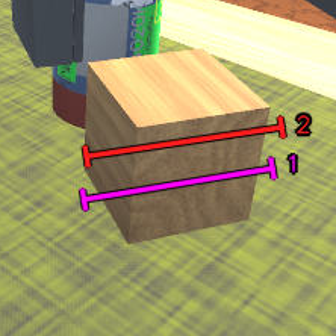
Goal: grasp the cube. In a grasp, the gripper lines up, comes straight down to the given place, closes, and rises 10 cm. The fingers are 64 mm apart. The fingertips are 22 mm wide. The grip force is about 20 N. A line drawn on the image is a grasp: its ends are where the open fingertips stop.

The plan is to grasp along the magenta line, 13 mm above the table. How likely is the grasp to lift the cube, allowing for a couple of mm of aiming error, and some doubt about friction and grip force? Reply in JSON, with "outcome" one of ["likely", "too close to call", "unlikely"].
{"outcome": "likely"}
